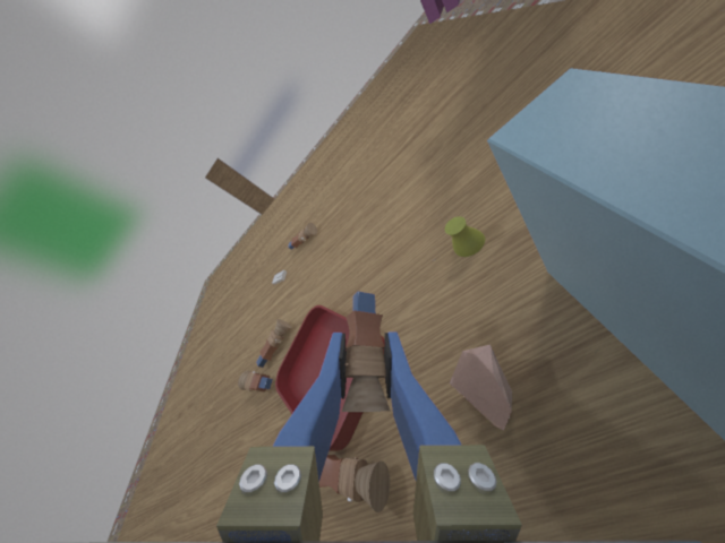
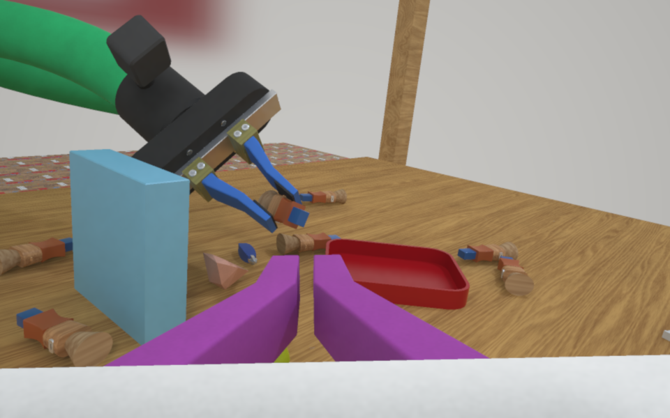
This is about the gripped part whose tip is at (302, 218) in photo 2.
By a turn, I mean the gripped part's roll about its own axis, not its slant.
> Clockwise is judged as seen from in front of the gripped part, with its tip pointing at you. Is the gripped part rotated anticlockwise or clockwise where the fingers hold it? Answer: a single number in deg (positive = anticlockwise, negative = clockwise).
26
